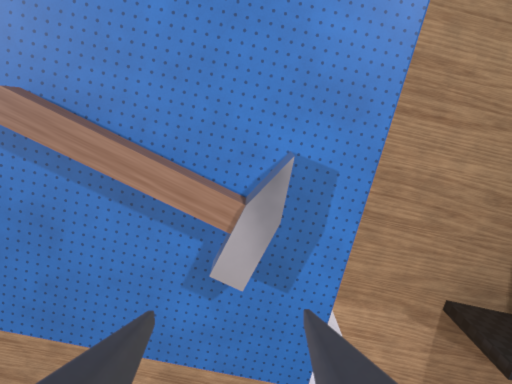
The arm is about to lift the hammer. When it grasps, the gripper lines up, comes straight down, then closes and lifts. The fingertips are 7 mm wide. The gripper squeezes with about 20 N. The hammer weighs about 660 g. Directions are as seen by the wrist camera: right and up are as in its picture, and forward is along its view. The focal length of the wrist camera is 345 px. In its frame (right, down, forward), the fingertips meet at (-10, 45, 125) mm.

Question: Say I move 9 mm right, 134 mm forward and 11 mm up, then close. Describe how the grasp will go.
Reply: The fingers miss it, and close on air.

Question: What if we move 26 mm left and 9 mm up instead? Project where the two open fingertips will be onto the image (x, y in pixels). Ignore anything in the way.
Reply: (84, 292) and (233, 290)
